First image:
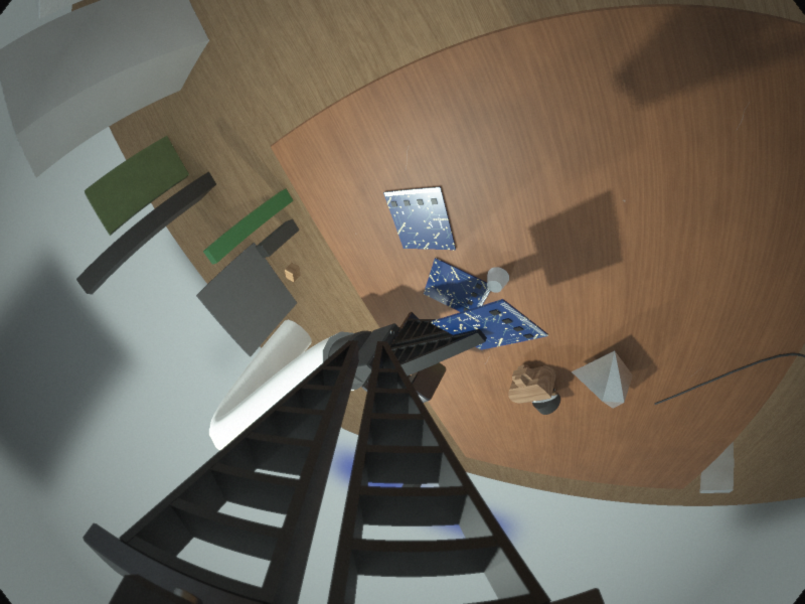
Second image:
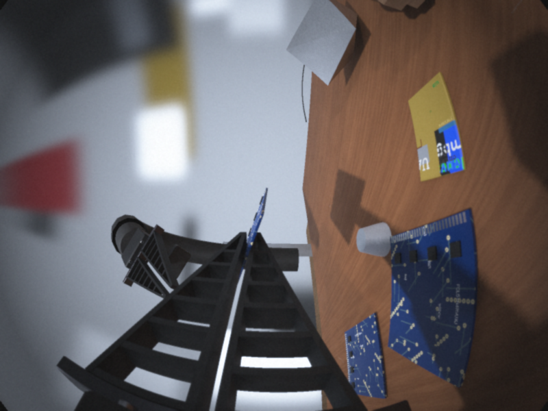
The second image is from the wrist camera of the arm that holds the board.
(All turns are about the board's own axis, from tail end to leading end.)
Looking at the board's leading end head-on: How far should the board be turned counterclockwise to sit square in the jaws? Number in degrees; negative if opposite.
-19

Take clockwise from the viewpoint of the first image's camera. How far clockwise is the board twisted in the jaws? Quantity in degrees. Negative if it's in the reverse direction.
-19

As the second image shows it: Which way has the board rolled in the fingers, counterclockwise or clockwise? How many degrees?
Clockwise, 19 degrees

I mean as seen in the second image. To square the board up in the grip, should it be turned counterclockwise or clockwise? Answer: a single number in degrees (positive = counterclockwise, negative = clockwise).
19
